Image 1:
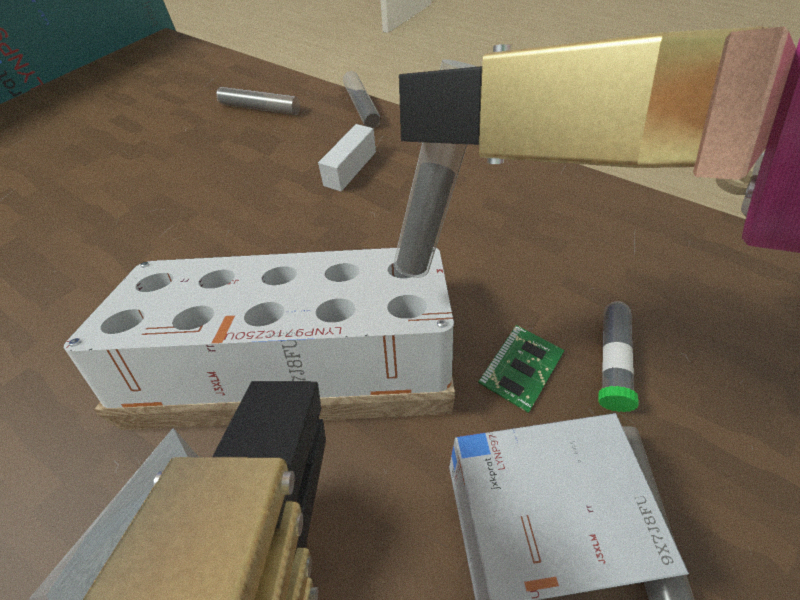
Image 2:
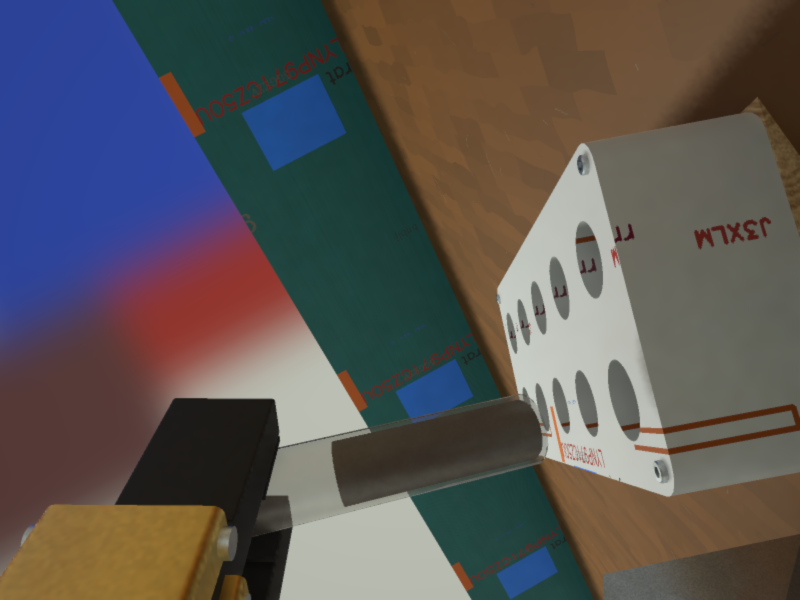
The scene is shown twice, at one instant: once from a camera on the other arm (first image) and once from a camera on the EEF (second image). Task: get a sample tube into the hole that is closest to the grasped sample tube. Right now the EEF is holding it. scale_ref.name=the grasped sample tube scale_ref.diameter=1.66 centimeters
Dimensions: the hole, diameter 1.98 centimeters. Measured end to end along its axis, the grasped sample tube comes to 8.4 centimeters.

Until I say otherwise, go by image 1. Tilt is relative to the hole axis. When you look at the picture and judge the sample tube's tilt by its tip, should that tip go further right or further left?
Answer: The tip should go further right.

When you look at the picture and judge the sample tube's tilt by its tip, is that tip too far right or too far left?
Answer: The tip is too far left.

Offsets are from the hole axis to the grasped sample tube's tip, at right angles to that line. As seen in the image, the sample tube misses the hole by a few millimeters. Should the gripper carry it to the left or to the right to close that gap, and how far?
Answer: To the left, 2.5 mm

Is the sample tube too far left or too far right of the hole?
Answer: right

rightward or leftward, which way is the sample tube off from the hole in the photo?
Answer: rightward

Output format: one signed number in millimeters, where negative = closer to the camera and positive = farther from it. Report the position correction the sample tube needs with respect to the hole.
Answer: 2.3

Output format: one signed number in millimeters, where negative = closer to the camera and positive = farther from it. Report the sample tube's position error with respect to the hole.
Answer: -2.3

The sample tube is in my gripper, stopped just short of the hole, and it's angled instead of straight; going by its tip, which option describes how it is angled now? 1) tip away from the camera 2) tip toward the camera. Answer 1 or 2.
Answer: 1

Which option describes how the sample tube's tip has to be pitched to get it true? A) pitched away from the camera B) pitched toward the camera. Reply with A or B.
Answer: B

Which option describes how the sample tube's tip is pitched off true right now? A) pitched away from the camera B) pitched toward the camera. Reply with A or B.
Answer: A
